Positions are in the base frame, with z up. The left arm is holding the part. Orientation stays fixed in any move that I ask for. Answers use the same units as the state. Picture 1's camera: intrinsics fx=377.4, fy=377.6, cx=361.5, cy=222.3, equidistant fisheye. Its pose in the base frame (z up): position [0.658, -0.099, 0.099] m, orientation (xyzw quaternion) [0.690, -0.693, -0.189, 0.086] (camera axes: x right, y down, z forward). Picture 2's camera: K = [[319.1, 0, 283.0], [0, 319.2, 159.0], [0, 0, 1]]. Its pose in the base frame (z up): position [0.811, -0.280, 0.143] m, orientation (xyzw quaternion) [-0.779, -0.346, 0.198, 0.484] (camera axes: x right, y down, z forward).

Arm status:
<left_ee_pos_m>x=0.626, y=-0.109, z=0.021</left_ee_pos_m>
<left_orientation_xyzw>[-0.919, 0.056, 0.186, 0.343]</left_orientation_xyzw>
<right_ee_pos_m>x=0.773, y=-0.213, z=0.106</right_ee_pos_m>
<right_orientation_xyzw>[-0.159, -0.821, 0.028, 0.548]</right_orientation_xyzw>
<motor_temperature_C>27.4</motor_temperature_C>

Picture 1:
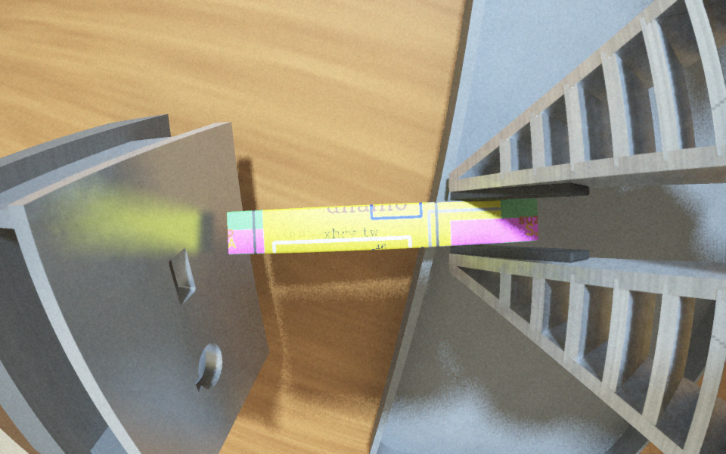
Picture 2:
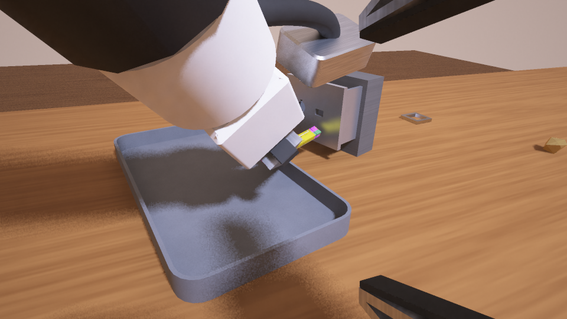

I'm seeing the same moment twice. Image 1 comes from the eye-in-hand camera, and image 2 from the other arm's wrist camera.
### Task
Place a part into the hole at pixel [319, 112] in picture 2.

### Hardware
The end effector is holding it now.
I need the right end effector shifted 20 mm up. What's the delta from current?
x=0.000, y=0.000, z=0.020
